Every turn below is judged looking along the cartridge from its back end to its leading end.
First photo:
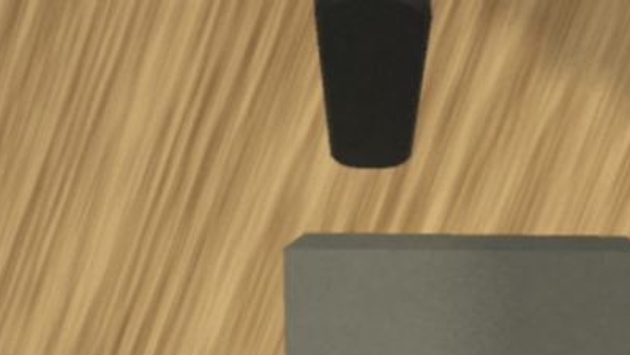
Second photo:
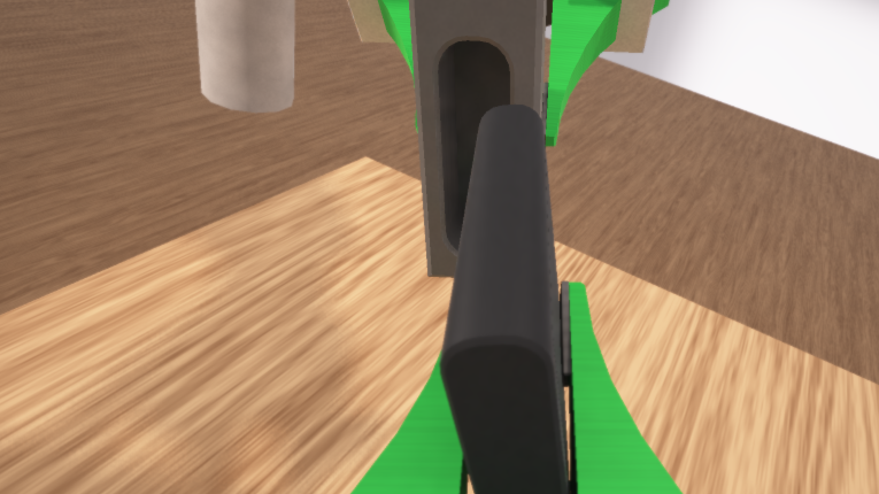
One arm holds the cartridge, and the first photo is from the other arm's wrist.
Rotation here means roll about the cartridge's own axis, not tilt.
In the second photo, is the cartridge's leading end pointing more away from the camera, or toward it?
away
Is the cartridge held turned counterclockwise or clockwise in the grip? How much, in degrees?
counterclockwise, 7 degrees
